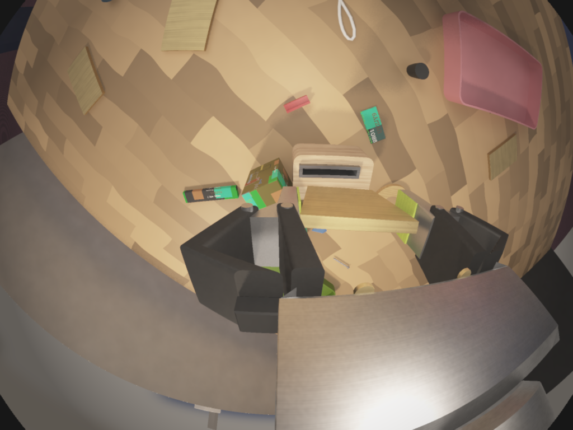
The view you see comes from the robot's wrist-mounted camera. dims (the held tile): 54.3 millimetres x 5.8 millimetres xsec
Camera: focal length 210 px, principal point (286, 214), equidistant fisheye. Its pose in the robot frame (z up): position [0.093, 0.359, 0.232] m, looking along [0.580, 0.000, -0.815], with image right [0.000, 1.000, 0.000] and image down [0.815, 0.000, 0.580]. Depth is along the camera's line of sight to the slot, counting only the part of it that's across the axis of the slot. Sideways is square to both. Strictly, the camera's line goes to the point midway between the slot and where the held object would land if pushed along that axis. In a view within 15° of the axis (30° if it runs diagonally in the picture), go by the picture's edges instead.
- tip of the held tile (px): (340, 191)
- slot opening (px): (330, 172)
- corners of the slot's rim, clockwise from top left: (302, 168), (357, 170), (356, 176), (302, 174)
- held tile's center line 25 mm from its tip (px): (344, 196)
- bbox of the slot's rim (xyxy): [302, 168, 357, 176]
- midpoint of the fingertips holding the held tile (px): (349, 207)
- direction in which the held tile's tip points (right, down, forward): [0.13, -0.27, 0.95]
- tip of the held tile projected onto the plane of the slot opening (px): (331, 172)
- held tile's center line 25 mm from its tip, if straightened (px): (347, 207)
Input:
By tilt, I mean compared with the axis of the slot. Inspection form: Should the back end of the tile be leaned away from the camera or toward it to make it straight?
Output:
The back end should be leaned 21° away from the camera.
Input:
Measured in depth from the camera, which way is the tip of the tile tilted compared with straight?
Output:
Away from the camera
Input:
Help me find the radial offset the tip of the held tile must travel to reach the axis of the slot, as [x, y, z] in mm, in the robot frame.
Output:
[-0.3, -1.3, 0.0]
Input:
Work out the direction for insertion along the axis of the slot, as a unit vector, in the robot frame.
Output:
[0.00, 0.00, -1.00]
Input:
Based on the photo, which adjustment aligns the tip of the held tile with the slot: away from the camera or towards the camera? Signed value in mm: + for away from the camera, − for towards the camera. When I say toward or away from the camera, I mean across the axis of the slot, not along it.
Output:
-0.9
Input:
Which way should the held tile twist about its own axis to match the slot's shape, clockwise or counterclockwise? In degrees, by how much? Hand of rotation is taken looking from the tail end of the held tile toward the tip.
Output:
0 deg
